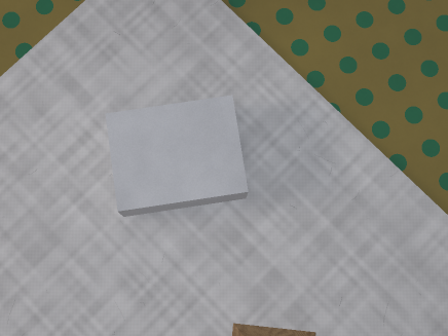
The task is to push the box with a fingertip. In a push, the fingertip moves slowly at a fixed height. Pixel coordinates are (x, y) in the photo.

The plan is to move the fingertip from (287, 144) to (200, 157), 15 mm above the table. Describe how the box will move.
It slides along with almost no turn.

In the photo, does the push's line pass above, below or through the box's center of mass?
Through it

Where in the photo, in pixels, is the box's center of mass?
(177, 157)

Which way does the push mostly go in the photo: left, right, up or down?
left
